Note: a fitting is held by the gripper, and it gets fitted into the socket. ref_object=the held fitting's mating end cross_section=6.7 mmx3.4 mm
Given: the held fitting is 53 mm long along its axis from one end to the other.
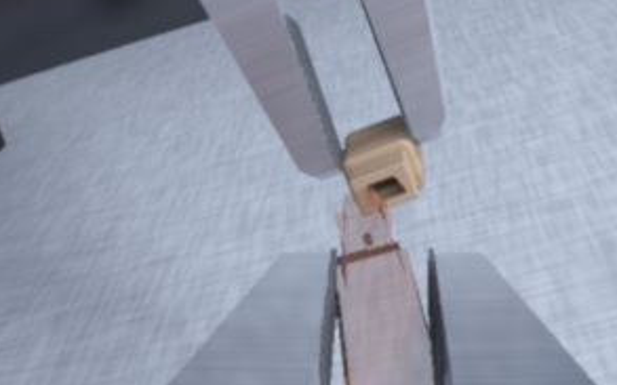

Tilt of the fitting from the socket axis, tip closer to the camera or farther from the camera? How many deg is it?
2° closer

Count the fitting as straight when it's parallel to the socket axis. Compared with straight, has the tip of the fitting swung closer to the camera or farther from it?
closer

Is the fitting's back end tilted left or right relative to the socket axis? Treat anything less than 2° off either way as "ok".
Right

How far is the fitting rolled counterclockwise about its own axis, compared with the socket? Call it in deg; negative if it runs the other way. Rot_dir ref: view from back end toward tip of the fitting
-7

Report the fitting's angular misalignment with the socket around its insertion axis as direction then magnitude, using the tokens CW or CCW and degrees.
CW 7

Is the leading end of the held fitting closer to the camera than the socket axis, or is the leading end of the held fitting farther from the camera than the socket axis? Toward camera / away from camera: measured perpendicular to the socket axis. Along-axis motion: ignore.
Closer

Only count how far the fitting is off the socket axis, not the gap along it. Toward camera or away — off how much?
1 mm toward the camera.

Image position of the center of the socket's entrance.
(383, 190)

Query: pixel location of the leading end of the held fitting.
(359, 199)

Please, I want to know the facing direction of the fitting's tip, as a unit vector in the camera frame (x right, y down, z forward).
[-0.08, -0.36, 0.93]

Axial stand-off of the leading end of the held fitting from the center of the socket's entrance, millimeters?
8 mm

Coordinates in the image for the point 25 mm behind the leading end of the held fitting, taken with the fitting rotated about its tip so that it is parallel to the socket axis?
(356, 264)

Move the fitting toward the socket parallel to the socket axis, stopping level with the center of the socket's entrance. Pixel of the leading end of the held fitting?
(360, 182)
